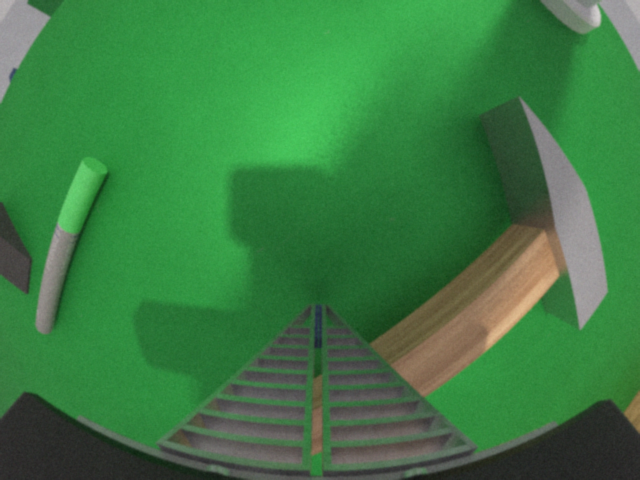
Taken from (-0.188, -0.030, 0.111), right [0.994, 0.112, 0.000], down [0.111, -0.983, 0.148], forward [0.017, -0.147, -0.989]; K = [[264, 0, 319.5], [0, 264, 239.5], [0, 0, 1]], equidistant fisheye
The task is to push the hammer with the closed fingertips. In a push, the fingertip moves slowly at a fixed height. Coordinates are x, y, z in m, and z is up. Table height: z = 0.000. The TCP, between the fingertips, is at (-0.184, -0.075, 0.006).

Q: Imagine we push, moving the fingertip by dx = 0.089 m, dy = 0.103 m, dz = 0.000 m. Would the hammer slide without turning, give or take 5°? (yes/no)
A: no

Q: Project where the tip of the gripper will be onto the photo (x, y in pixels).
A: (517, 117)
